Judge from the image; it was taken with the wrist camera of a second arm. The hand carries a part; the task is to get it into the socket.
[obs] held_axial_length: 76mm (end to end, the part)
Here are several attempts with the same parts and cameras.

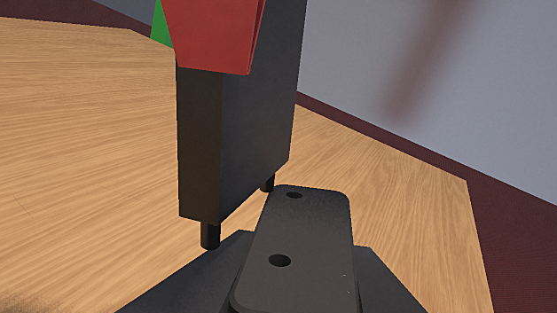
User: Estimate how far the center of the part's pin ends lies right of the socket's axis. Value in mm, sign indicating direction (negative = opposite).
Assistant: -15
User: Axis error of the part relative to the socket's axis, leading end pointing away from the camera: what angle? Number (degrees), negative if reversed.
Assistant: 0
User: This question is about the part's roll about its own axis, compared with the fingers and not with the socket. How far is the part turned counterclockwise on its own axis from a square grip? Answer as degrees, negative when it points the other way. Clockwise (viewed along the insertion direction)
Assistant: -11
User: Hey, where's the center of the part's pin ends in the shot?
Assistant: (242, 214)
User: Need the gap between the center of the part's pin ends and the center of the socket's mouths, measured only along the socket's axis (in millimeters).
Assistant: 0 mm

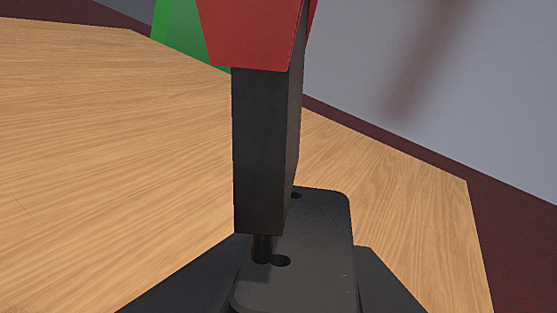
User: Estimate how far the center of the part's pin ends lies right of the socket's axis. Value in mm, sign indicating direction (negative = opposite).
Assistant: -5
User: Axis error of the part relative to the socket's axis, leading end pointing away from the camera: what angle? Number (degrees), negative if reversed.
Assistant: -1
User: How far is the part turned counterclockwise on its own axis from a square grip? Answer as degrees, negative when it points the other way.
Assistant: 0
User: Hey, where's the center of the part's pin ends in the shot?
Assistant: (272, 220)
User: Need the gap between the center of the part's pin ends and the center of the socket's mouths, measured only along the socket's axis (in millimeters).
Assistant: 3 mm

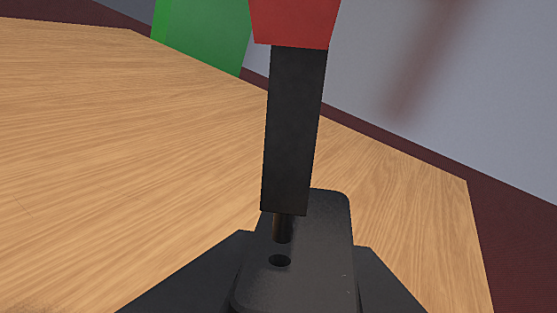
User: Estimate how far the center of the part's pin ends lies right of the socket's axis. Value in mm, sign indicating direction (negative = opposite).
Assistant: 0
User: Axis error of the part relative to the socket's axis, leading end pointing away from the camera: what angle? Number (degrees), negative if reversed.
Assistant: 0
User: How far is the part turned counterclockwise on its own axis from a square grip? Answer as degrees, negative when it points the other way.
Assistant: 0
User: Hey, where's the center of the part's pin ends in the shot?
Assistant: (290, 204)
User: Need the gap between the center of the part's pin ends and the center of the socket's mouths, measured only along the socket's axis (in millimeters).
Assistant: 7 mm

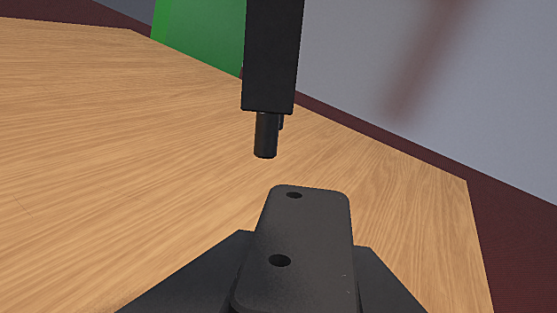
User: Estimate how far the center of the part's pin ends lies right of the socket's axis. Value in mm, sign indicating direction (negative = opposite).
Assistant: -8
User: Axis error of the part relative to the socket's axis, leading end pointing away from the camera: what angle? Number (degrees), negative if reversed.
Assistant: -6
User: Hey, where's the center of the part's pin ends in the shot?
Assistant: (270, 140)
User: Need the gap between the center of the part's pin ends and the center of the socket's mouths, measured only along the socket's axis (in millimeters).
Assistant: 27 mm

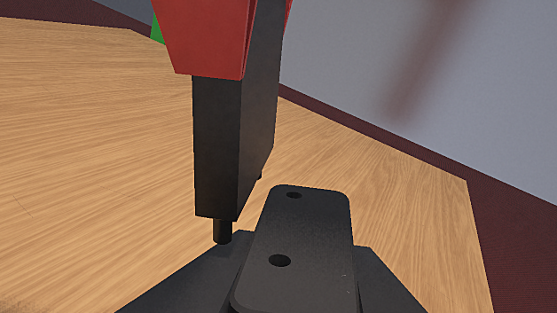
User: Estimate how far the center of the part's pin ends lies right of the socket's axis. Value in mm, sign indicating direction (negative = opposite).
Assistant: -16
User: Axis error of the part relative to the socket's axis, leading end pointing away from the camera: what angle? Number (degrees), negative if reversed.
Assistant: 3
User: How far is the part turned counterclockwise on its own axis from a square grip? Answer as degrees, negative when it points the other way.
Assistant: -2
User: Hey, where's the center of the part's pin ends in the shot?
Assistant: (240, 204)
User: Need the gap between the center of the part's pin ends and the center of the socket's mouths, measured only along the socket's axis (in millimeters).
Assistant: 1 mm

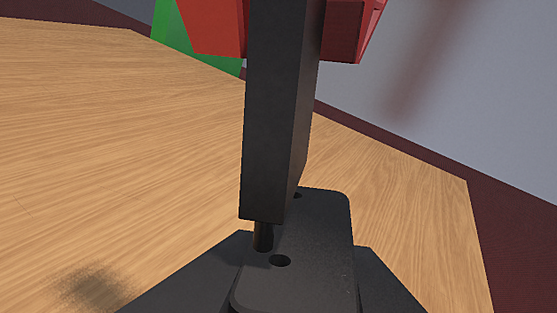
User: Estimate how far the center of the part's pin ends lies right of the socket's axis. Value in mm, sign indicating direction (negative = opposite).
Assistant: -4
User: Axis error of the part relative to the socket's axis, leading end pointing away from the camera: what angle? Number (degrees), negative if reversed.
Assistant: -3
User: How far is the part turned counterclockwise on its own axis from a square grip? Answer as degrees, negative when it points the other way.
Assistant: 24
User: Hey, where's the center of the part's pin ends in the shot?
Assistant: (276, 216)
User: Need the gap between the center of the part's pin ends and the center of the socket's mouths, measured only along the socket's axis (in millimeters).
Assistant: 2 mm

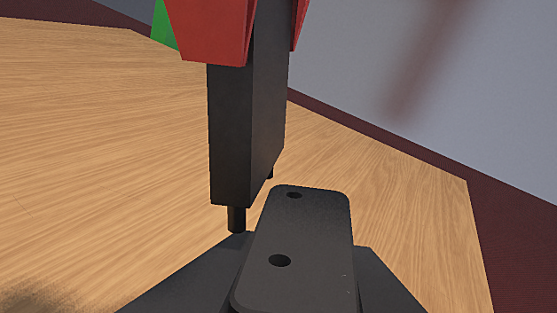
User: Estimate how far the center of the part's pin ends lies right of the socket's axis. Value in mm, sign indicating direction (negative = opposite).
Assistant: -12
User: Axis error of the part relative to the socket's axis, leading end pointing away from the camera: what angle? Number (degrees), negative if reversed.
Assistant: 0
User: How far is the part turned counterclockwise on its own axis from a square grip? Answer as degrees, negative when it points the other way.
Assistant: 2
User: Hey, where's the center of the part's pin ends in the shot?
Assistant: (253, 200)
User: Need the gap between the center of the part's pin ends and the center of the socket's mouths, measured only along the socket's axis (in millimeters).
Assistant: 1 mm

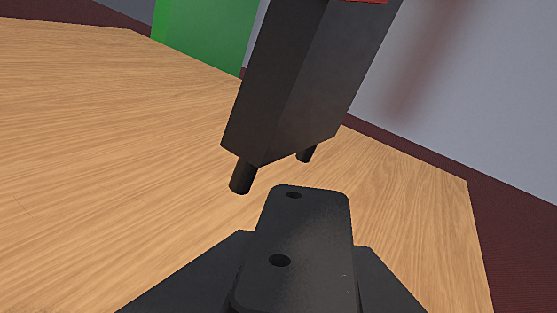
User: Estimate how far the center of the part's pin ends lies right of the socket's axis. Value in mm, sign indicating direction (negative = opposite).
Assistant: -6
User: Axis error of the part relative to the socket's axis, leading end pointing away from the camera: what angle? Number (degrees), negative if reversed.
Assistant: 2
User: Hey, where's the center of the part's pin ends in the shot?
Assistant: (275, 172)
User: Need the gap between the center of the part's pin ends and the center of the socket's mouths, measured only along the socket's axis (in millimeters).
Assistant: 17 mm
